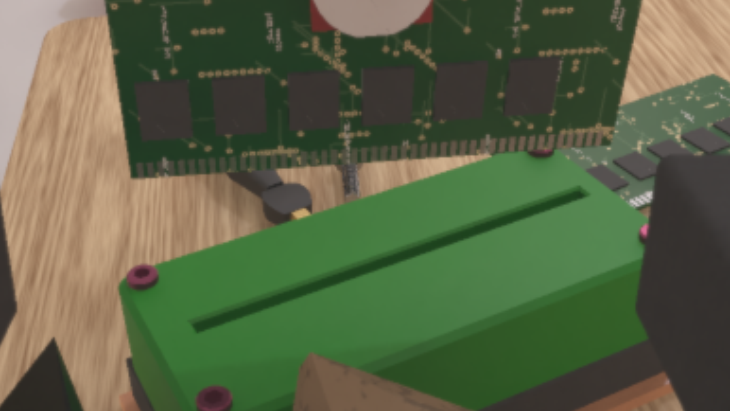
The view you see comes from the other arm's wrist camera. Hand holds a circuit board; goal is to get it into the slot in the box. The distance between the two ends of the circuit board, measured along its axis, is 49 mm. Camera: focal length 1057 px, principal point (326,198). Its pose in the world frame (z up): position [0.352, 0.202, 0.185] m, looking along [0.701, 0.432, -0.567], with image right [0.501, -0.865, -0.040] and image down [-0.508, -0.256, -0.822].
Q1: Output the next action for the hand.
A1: Tilt the circuit board's top 3 degrees to the left and 5 degrees further from the camera, pivoting on its leading end. Twist it 20 degrees anticlockwise, as seen from its top. Move the circuit board 5.6 mm to the right and 7.0 mm further from the camera. Then guide it straight in.
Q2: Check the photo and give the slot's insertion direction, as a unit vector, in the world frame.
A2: [0.00, 0.00, -1.00]
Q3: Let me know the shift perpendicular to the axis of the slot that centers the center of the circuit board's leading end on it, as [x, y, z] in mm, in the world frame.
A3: [8.8, -1.7, 0.0]
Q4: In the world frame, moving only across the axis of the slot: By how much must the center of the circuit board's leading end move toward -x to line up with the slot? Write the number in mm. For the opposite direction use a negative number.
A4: -8.8
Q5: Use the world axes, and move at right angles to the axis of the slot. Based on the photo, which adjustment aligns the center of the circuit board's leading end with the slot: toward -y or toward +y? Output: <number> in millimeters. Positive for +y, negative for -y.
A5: -1.7
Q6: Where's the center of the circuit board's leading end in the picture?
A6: (375,160)
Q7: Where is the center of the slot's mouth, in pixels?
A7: (402,253)
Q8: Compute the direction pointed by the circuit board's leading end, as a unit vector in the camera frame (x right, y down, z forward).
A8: [0.00, 0.77, 0.64]
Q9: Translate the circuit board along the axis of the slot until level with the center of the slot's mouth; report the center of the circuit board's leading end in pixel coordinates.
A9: (377,273)
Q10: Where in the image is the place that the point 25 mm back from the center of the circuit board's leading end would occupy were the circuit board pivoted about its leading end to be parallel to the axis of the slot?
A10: (373,47)
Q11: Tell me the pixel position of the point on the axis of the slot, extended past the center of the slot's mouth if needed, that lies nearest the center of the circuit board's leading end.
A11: (402,141)
